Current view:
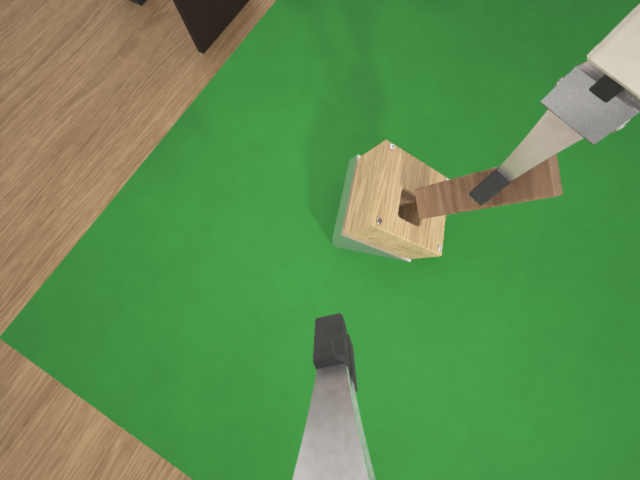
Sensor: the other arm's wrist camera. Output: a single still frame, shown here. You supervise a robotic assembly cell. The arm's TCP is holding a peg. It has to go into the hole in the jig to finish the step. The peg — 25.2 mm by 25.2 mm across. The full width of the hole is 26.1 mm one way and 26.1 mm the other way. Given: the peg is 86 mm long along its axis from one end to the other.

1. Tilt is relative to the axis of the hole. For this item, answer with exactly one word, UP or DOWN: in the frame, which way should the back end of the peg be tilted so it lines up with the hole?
UP
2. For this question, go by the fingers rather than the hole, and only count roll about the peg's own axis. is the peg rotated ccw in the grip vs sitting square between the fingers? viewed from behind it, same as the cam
no
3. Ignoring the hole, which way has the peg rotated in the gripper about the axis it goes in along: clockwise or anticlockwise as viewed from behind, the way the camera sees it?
clockwise
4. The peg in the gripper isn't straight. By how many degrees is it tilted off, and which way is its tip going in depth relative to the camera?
9°, tip toward the camera
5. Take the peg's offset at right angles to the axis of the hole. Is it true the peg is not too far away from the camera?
No
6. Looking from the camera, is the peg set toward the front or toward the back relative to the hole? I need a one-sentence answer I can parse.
It is set toward the back.
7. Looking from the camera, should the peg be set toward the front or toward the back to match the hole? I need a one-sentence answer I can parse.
It should be set toward the front.
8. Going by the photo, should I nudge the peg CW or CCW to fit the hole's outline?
Nudge it 29° CW.
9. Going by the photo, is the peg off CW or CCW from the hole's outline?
It's off 29° CCW.
